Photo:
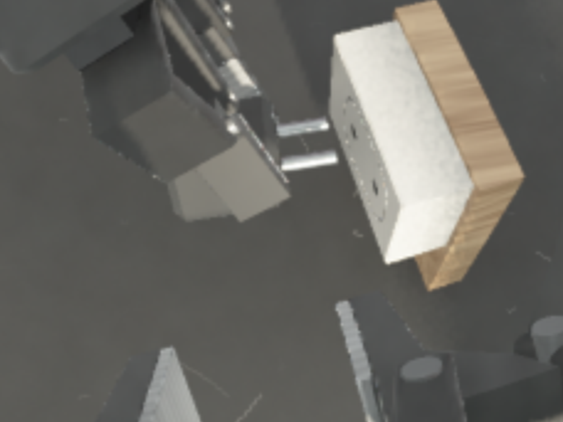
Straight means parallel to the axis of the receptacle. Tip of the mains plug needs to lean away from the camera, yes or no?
Yes
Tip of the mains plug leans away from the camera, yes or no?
No
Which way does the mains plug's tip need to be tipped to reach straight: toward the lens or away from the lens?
Away from the lens, by 6°.
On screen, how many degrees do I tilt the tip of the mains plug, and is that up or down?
6°, up
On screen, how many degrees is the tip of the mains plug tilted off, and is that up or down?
6°, down
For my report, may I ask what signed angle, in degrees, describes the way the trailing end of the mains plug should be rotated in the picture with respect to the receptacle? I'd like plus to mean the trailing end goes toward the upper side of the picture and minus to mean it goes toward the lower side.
-6°
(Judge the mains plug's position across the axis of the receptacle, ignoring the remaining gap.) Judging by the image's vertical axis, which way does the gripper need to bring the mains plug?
Down
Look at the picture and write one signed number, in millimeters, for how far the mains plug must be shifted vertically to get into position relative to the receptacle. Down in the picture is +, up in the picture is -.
+8.0 mm
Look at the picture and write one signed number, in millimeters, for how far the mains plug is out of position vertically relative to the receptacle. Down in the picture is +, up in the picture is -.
-8.0 mm
